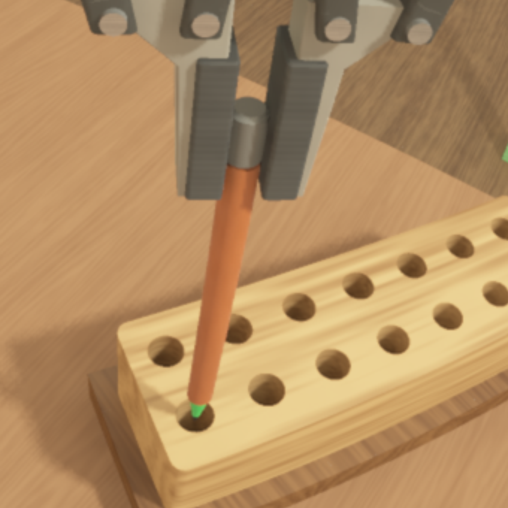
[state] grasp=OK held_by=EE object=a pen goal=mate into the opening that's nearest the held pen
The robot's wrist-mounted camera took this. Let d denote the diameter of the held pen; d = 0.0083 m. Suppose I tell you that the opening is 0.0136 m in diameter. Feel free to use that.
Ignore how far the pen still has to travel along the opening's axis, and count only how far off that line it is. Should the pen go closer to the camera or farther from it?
Farther
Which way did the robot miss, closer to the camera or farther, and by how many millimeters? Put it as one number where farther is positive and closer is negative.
-2.3 mm
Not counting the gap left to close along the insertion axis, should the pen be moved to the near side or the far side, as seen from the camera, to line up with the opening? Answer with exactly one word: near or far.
far
